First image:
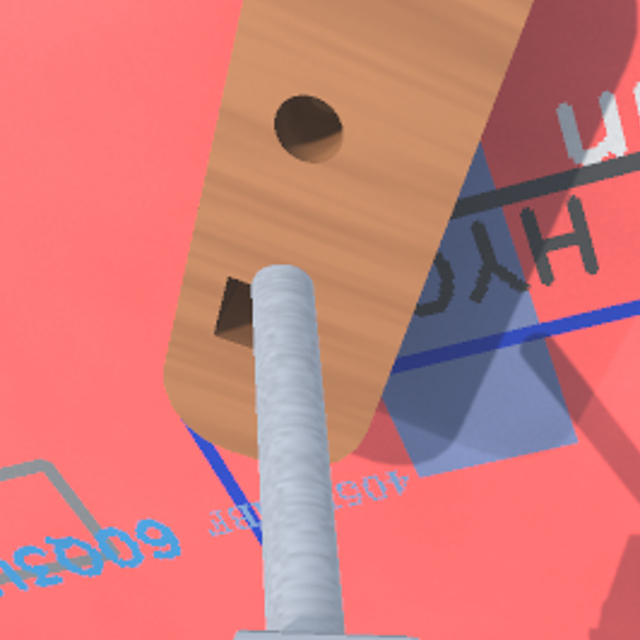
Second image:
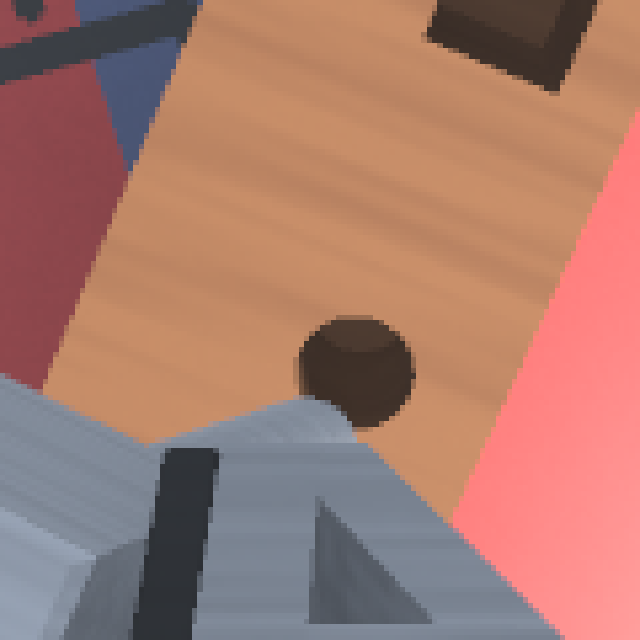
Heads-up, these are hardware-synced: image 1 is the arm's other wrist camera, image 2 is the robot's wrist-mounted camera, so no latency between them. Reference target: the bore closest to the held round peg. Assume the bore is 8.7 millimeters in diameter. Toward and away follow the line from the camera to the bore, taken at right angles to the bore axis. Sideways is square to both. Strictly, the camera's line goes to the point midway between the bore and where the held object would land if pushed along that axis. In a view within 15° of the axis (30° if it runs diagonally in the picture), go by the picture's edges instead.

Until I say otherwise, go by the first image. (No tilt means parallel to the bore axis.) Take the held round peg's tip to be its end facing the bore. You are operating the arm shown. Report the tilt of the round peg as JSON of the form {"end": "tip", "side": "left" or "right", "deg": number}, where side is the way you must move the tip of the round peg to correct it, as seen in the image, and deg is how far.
{"end": "tip", "side": "right", "deg": 17.1}
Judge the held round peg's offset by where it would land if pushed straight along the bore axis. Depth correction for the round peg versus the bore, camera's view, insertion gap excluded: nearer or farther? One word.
nearer
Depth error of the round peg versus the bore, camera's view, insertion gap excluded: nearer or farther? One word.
farther
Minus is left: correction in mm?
-4.5 mm
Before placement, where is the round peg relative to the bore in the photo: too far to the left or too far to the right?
It's too far to the right.
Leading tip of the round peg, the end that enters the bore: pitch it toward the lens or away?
Away
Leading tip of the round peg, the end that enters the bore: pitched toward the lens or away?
Toward the lens
